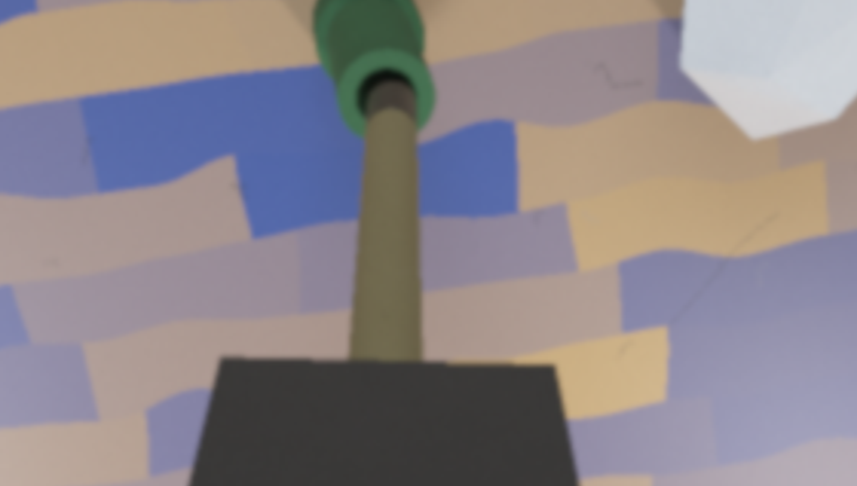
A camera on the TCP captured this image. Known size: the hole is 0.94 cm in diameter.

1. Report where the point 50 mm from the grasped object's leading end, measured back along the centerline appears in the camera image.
[389, 224]
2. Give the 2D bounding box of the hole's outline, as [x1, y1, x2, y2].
[356, 67, 417, 127]
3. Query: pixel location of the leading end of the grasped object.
[392, 104]
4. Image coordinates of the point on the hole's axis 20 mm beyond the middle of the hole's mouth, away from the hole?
[398, 139]
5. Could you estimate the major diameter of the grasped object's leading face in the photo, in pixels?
36 px
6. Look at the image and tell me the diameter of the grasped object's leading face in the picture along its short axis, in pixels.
35 px
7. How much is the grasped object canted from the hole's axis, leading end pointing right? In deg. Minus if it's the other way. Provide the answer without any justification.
5
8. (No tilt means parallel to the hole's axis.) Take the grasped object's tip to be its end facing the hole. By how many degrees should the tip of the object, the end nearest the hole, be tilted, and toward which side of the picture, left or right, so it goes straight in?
5° to the left
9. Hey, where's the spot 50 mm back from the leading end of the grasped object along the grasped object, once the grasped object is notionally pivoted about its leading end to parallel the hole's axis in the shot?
[428, 231]
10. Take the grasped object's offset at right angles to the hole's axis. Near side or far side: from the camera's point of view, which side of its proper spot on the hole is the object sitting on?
Near side
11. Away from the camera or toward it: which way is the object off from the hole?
toward
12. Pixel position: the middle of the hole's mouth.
[386, 97]
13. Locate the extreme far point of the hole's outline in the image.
[394, 125]
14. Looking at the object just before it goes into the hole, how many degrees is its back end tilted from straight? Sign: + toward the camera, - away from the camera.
+2°
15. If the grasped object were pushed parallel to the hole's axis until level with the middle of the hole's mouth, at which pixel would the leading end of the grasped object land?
[387, 87]
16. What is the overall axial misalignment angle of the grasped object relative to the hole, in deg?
5°
